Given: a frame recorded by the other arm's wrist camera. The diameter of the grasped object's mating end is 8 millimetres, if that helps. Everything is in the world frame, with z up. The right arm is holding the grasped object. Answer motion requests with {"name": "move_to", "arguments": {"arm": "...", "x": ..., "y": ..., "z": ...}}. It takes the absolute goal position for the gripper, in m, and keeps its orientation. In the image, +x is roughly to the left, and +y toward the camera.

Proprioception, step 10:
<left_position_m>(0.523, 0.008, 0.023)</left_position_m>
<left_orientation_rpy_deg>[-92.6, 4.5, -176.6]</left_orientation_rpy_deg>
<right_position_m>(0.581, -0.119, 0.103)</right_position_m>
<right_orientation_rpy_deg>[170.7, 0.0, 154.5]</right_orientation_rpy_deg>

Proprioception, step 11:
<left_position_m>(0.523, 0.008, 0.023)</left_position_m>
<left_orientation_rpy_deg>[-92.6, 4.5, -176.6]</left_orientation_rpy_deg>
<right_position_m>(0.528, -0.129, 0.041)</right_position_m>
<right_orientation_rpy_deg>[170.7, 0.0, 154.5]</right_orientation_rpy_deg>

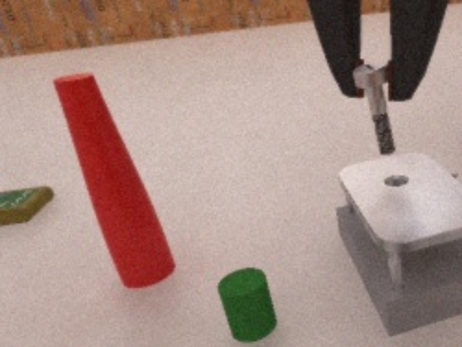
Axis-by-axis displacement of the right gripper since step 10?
(-0.053, -0.010, -0.062)
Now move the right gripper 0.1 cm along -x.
{"name": "move_to", "arguments": {"arm": "right", "x": 0.527, "y": -0.129, "z": 0.041}}
